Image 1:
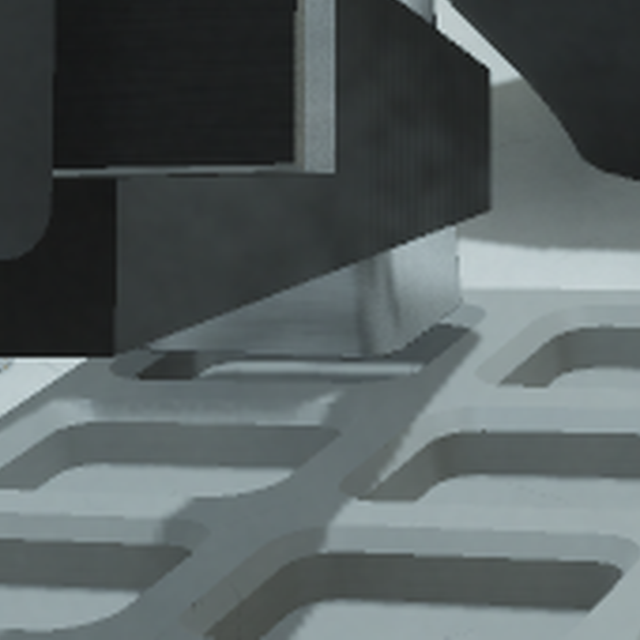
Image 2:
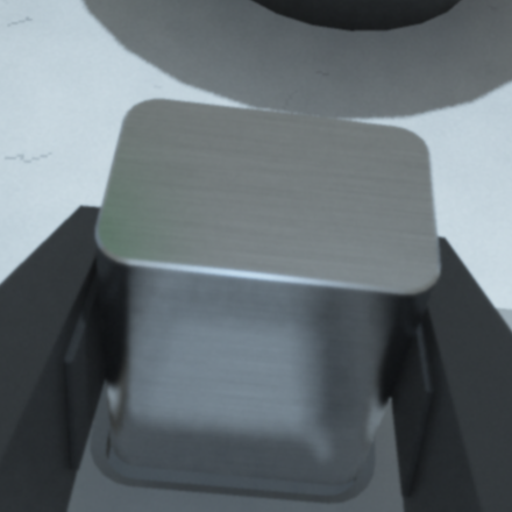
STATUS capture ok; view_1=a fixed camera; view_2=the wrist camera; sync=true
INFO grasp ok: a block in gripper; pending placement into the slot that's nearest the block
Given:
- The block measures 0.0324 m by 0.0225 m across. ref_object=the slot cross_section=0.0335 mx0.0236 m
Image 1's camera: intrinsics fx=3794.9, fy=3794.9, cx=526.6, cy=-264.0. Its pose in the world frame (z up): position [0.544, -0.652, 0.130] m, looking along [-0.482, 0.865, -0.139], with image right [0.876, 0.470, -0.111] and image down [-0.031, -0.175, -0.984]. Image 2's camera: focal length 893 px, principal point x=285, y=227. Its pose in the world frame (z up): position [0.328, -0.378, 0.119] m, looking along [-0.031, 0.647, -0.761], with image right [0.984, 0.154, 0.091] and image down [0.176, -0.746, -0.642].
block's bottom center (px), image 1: x=296, y=323
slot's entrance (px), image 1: x=298, y=340
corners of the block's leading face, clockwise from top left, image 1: x=115, y=350, x=210, y=289, x=473, y=297, x=389, y=361
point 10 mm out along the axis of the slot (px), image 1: x=287, y=251
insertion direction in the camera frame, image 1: [0.11, 0.98, 0.14]
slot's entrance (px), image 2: x=238, y=398
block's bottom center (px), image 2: x=242, y=397
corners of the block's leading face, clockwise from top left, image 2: x=134, y=315, x=362, y=339, x=363, y=489, x=105, y=464
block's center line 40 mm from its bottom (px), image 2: x=273, y=195
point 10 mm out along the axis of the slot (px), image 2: x=242, y=359
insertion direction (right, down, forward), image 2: [-0.09, 0.64, 0.76]
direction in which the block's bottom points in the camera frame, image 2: [-0.11, 0.65, 0.75]
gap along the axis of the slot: 2.2 mm
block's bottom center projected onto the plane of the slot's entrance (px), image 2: x=241, y=405
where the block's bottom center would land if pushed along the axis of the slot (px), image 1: x=298, y=343
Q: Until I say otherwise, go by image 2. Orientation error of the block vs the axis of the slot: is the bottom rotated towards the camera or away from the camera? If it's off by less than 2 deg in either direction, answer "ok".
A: ok
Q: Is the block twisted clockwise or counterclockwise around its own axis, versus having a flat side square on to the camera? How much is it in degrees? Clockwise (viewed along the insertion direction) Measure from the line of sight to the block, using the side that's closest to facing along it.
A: counterclockwise, 3 deg
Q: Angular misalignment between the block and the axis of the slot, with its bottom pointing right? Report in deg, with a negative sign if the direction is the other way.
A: -1
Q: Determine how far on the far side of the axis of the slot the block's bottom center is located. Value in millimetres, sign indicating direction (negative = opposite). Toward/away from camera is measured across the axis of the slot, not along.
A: -1.0
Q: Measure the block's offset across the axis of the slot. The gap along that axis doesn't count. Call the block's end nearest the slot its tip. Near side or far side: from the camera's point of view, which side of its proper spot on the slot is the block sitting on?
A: Near side
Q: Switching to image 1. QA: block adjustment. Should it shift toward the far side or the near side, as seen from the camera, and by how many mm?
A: Far side, 1.2 mm
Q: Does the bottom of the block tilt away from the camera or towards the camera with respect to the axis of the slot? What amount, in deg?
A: 0 deg
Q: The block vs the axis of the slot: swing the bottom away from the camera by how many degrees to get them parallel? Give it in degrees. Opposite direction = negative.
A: 0
